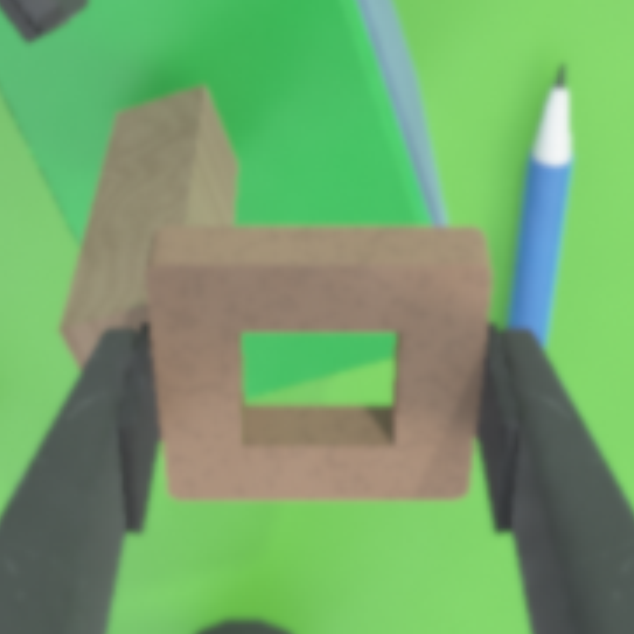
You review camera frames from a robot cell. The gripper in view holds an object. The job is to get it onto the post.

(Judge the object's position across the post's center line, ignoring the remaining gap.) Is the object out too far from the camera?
No
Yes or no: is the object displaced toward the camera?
Yes
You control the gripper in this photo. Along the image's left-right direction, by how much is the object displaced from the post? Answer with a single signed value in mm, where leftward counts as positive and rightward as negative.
-20 mm
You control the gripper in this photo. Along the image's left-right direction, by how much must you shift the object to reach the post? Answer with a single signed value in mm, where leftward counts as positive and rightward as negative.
+20 mm
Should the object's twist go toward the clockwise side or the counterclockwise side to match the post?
counterclockwise
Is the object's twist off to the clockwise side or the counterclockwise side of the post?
clockwise
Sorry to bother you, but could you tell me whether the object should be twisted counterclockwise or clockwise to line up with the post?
Counterclockwise
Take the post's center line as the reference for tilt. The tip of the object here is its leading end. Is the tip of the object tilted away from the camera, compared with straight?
No
